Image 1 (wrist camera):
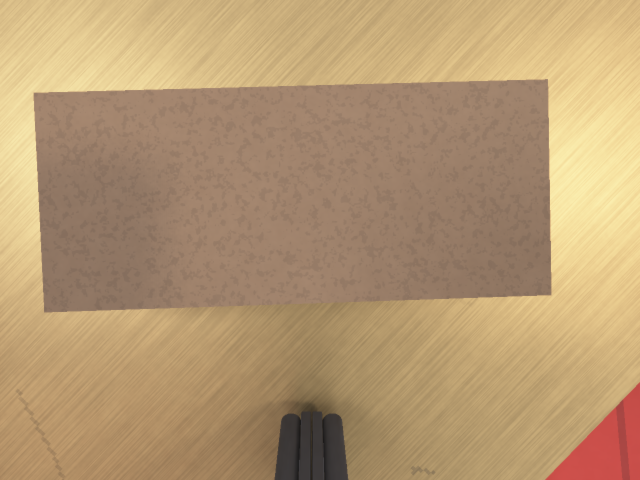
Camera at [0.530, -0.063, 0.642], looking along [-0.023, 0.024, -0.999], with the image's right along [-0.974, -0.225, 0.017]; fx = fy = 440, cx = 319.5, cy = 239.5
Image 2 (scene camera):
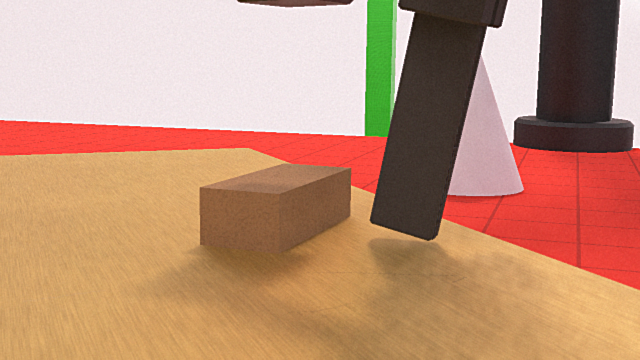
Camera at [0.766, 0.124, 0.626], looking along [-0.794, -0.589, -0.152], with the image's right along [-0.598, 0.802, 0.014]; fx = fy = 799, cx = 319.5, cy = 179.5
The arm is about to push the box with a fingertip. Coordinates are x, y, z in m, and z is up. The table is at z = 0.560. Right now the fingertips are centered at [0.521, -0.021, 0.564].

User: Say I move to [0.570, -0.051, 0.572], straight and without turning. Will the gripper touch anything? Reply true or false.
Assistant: true
